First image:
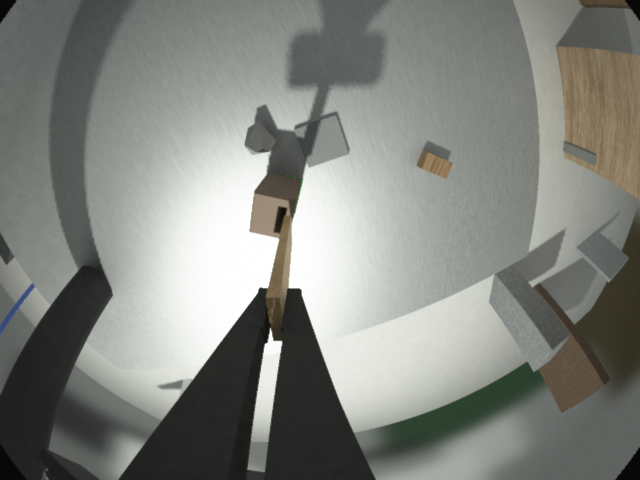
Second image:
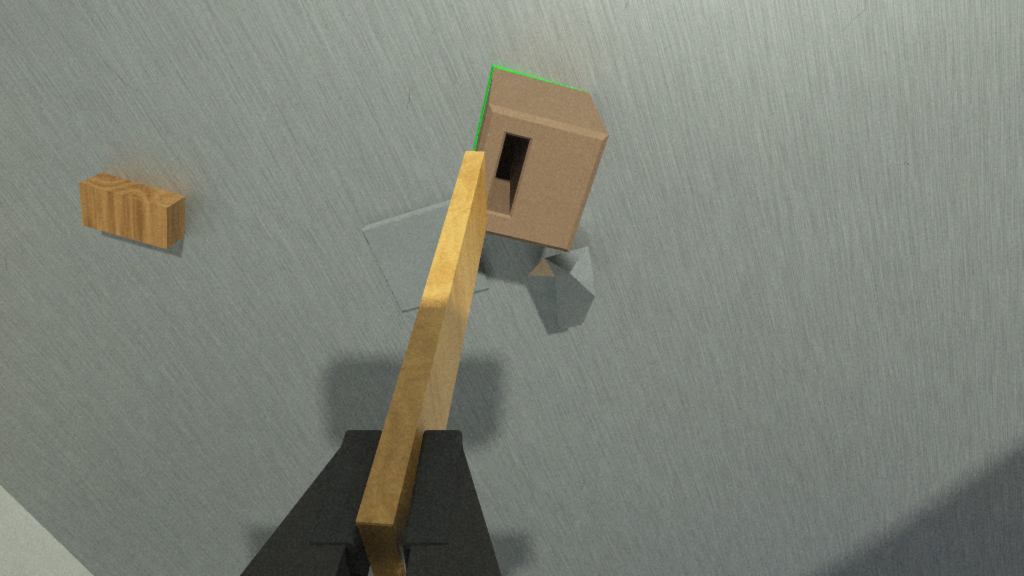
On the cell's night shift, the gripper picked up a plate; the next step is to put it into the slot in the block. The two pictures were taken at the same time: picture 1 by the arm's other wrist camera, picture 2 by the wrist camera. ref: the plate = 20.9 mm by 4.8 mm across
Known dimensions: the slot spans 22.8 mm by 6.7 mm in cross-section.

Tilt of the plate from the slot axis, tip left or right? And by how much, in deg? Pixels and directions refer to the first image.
1° left
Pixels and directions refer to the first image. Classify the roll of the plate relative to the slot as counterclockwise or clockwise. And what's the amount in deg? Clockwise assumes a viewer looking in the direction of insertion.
14° counterclockwise
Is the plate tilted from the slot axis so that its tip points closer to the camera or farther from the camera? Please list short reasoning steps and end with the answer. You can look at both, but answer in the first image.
Tip at [288, 229]
50 mm back along its center line: [284, 259]
If it were straight, that would be at [278, 273]
The difference has a component of 13.4 px closer to the camera
At about 1.43 px/mm, that's 13.4 / 1.43 = 9.4 mm
Its back end leans asin(9.4 / 50) = 11° that way, so its tip points farther from the camera
=> farther
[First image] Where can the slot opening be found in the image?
[280, 220]
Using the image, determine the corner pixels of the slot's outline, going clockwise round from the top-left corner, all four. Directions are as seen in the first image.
[278, 206], [287, 208], [281, 233], [273, 231]
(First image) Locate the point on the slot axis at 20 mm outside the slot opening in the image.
[275, 233]
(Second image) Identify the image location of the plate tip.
[477, 187]
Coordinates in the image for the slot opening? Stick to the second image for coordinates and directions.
[507, 176]
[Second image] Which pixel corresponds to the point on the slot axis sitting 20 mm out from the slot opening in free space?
[507, 204]
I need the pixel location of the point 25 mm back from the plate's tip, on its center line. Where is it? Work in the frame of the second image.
[463, 243]
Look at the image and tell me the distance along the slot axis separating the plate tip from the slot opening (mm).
11.9
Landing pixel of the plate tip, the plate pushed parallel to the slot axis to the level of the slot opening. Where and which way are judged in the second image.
[479, 172]
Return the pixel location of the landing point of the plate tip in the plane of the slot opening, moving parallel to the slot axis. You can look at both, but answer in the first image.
[290, 221]
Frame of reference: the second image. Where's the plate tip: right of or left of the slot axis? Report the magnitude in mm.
8.0 mm left
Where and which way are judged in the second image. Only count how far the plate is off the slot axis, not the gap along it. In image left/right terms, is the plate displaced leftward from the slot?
Yes
